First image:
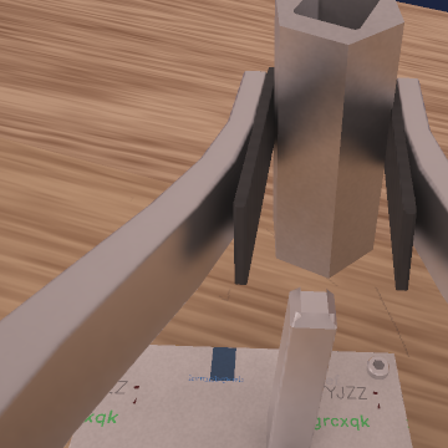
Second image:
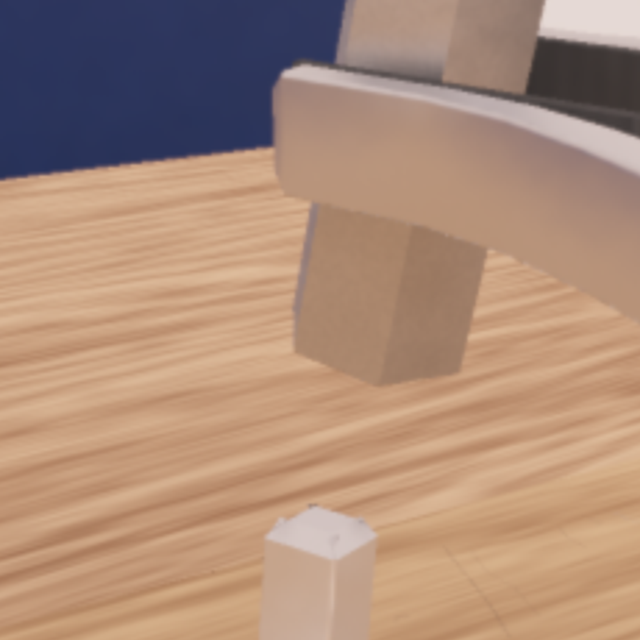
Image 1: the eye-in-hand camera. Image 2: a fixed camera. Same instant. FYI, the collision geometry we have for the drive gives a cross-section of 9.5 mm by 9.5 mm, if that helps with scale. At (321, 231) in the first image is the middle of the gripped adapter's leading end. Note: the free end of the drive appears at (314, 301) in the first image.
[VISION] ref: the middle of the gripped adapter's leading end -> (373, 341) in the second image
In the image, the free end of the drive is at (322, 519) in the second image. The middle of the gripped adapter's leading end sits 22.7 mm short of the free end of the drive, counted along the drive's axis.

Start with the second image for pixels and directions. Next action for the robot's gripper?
Swing the gripped adapter's rear end 6 deg left and 11 deg to the far side, pivoting on its leading end. Turn it 26 deg counterclockwise, as seen from its rear end. Shift the gripped adapter 4 mm left and 5 mm to the far side. Then slide it straight on.
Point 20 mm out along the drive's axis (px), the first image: (330, 222)
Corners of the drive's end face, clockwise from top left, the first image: (294, 286), (331, 288), (334, 318), (295, 316)
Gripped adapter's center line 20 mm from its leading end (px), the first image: (327, 151)
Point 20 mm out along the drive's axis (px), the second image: (335, 349)
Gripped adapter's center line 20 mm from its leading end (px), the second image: (409, 167)
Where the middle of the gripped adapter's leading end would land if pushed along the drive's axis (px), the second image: (357, 540)
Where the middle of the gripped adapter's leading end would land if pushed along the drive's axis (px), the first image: (303, 325)
